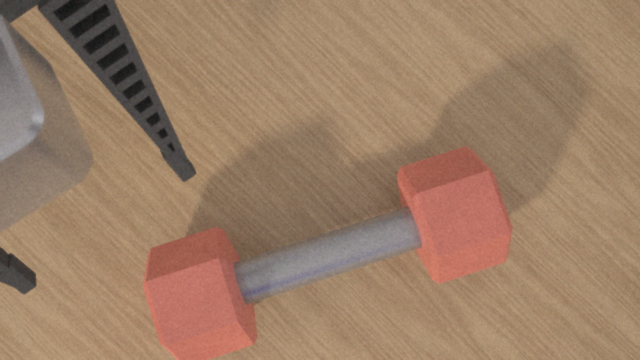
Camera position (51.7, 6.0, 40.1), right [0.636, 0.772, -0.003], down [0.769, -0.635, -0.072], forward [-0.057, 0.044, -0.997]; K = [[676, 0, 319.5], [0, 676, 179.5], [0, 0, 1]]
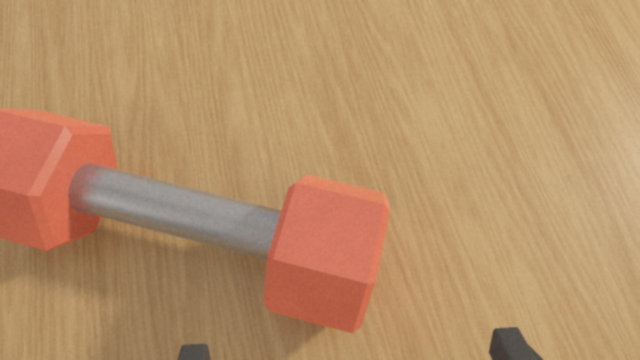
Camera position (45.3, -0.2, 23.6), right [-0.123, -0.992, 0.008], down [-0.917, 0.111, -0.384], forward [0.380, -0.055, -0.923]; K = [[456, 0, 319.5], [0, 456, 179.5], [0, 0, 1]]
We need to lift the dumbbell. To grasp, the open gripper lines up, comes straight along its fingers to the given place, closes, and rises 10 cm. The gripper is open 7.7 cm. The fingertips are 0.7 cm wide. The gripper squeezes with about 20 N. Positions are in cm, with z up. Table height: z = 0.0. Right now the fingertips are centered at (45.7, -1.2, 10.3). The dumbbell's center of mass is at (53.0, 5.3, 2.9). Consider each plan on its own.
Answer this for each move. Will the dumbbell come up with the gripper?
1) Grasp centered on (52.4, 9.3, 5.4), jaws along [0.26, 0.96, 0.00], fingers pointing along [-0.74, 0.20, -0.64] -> No.
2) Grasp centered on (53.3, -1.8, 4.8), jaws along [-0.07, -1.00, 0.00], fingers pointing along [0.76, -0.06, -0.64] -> No.
